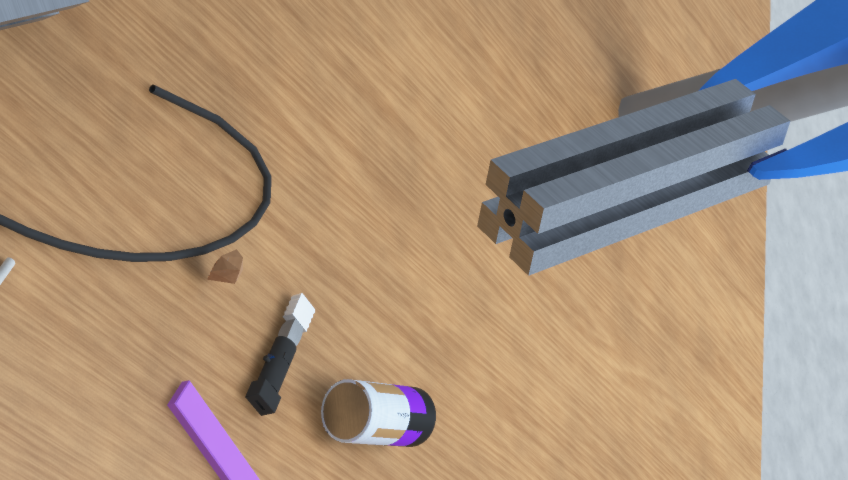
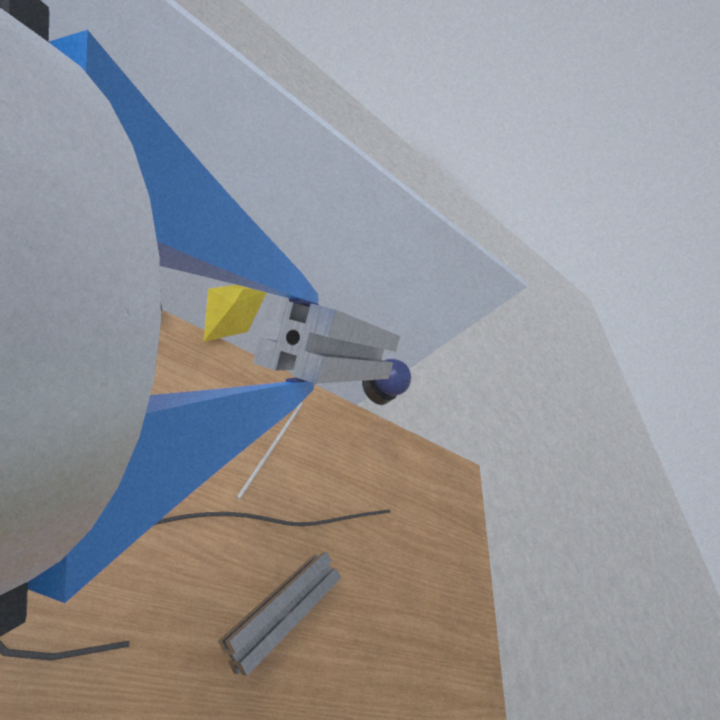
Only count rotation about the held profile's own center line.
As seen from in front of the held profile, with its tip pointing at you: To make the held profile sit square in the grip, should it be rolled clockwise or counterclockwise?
Clockwise
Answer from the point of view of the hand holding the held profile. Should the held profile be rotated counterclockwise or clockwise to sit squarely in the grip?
Counterclockwise
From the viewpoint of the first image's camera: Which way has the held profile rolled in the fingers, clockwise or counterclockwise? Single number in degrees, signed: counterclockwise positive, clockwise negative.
12
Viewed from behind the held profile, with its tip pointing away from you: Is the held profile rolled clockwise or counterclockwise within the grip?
Clockwise
